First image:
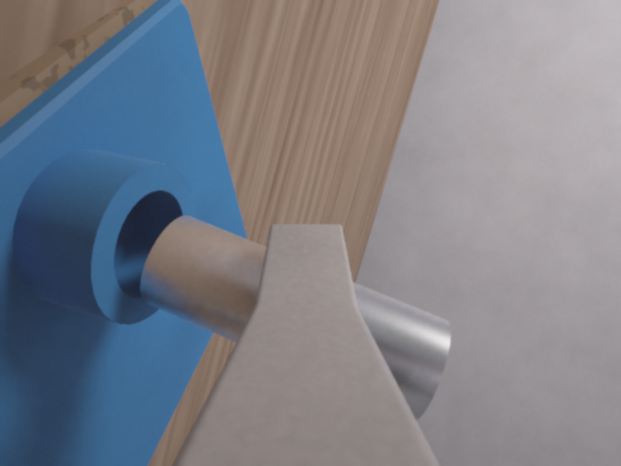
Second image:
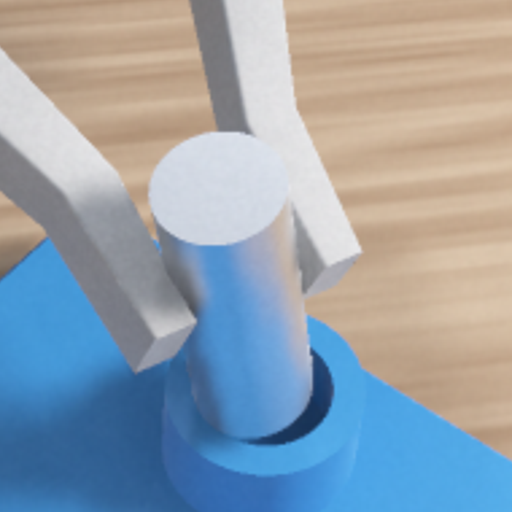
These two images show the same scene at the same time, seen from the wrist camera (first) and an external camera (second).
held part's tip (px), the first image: x=170, y=259
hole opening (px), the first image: x=153, y=244
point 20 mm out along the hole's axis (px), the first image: x=267, y=273
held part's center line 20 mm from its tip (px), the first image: x=282, y=306
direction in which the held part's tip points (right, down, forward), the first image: [-0.92, -0.36, 0.13]
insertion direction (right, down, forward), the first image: [-0.95, -0.22, 0.22]
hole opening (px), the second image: x=266, y=387
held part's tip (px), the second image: x=253, y=383
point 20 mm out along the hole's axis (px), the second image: x=277, y=294
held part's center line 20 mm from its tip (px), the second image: x=238, y=301
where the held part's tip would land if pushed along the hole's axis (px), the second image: x=251, y=396
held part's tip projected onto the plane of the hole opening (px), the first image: x=155, y=255
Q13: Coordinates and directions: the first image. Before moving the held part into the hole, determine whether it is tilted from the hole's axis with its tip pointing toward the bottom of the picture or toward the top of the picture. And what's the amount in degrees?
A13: 8° up
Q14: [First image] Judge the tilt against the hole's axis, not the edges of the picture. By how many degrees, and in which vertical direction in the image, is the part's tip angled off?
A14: 8° up
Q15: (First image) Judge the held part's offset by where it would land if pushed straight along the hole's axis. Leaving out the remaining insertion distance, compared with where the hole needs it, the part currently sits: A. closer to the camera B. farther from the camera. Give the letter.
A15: B
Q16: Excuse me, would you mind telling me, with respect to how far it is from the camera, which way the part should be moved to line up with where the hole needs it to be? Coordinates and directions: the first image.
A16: Nearer the camera
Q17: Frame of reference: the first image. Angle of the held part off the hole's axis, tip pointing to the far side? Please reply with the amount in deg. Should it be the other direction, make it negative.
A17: -6
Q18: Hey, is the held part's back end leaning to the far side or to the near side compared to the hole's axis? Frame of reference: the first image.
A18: far side
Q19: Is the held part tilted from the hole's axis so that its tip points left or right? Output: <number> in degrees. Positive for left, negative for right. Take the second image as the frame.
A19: -8
